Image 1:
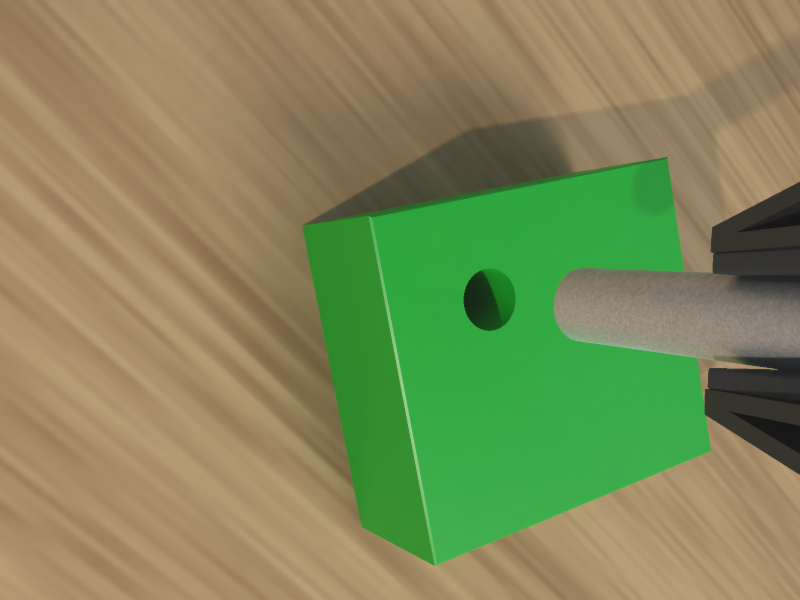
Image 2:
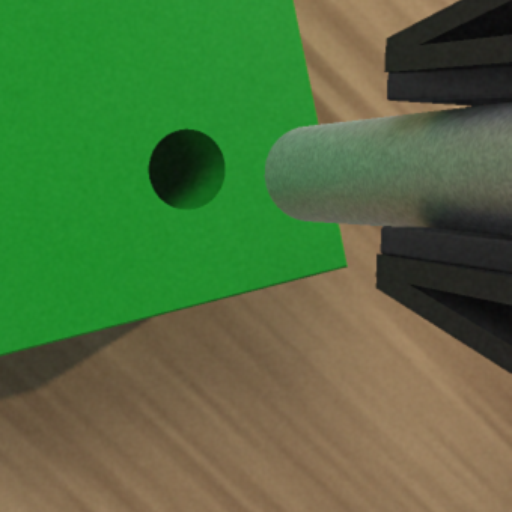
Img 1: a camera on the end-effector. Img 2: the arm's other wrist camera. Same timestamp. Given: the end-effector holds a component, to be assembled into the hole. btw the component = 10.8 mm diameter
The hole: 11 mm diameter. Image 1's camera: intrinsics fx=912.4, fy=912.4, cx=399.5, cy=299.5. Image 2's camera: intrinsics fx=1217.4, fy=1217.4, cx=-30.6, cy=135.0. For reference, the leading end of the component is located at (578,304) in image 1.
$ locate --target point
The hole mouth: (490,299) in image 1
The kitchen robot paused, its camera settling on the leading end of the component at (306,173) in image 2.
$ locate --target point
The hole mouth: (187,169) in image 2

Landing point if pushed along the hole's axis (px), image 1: (472,300)
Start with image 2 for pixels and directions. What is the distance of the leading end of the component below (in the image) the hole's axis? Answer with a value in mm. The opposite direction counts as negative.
0
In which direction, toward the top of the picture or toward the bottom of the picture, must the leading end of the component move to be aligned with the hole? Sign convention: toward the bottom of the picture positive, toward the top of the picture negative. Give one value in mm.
0
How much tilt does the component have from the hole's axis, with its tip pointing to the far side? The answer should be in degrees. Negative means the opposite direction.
2
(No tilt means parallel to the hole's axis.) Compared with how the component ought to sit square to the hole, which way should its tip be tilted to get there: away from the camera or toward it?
Toward it
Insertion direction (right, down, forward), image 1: [-0.48, -0.02, 0.88]
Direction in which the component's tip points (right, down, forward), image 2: [-0.14, 0.04, 0.99]
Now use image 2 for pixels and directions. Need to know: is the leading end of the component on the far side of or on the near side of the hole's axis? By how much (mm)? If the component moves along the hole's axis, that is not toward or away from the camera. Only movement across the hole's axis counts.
Far side, 4 mm
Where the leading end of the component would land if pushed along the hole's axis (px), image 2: (212,167)
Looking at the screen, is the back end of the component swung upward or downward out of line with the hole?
upward
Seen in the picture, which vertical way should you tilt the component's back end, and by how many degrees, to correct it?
Down, 2°
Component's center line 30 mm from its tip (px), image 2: (447,170)
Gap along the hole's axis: 28 mm
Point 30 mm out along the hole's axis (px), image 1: (604,302)
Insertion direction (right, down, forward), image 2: [-0.18, 0.00, 0.98]
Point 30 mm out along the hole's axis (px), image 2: (283,176)
